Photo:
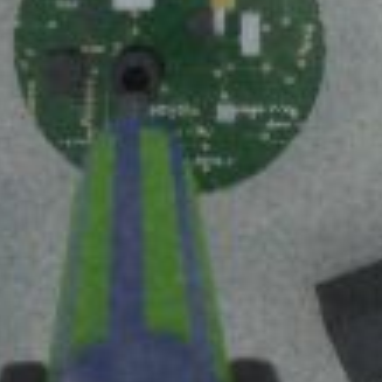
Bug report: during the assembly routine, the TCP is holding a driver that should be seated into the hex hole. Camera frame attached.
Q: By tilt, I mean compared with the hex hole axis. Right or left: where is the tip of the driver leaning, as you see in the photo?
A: left

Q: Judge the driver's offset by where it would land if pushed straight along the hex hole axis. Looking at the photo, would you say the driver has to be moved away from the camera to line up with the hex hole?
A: No

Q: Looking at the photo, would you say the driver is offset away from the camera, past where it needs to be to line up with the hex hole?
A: Yes

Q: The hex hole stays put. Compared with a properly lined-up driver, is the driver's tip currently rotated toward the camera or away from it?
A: The tip is rotated 2° away from the camera.

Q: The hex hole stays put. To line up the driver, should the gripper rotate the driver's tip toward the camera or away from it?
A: Rotate the tip 2° toward the camera.

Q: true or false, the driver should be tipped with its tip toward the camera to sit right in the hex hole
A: true
